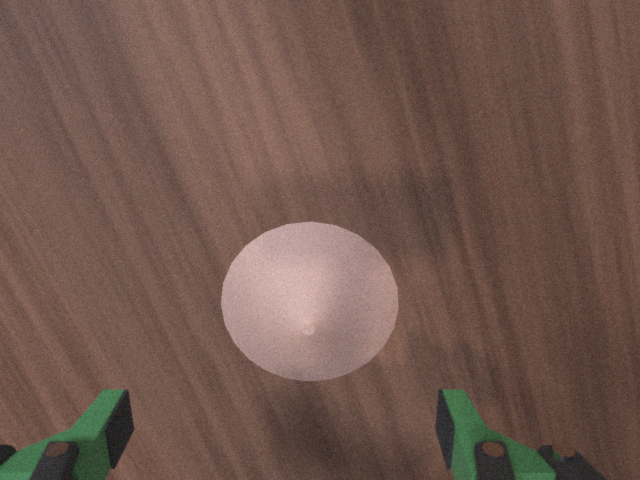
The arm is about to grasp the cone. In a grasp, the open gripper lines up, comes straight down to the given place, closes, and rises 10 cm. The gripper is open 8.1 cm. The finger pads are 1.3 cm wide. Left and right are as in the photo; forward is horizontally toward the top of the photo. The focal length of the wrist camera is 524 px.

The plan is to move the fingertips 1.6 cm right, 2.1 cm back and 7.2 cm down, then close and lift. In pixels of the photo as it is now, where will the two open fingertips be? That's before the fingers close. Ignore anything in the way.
(237, 338) and (435, 338)

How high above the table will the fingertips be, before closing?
1.3 cm

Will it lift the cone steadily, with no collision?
No.
